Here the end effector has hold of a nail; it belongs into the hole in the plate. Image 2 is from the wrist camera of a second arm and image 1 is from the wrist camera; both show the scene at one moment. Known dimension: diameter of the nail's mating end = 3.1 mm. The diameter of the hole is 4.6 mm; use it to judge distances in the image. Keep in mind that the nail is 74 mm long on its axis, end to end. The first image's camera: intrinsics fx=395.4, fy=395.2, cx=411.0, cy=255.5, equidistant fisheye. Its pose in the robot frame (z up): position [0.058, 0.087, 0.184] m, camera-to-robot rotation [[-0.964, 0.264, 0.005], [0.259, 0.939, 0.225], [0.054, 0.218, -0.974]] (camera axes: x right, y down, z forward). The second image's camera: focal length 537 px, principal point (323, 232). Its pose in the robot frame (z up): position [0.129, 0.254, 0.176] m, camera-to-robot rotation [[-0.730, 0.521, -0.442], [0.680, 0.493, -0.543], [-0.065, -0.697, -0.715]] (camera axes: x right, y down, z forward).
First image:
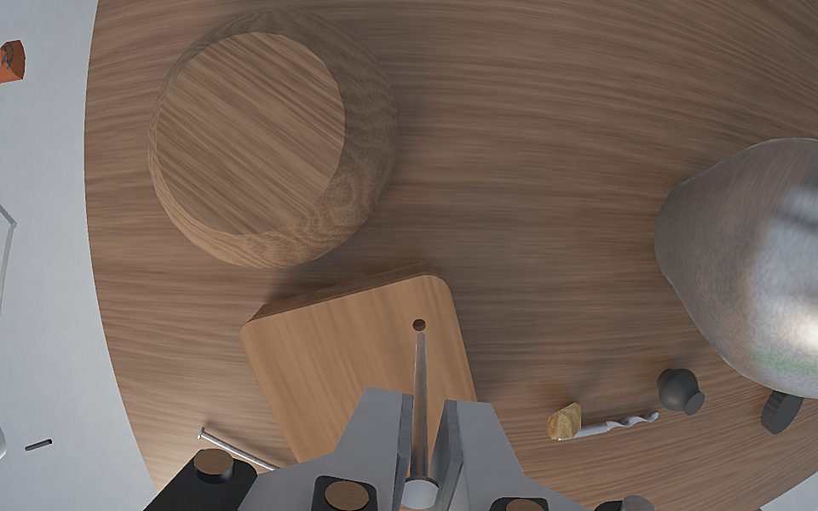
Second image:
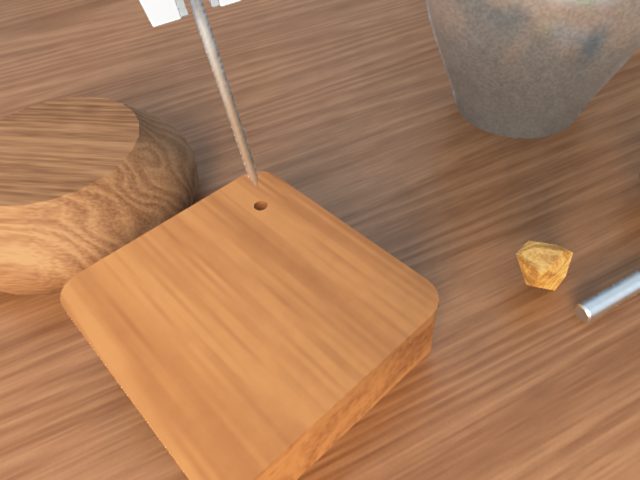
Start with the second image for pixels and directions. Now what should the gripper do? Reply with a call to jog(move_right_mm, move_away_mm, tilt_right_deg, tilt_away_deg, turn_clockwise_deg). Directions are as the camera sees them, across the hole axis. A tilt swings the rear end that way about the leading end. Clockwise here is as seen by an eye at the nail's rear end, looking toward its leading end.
jog(0.1, -0.6, 5, -2, 0)
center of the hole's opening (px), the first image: (419, 325)
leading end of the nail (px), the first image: (421, 332)
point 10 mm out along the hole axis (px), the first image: (421, 337)
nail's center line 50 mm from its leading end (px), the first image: (420, 416)
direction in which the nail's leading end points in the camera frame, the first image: [0.03, -0.17, 0.99]
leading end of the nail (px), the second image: (256, 186)
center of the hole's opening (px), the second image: (260, 205)
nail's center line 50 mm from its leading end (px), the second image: (207, 36)
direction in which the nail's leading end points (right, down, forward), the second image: [0.16, 0.69, 0.70]
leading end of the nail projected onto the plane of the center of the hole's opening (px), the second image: (260, 204)
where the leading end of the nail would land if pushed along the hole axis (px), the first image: (419, 323)
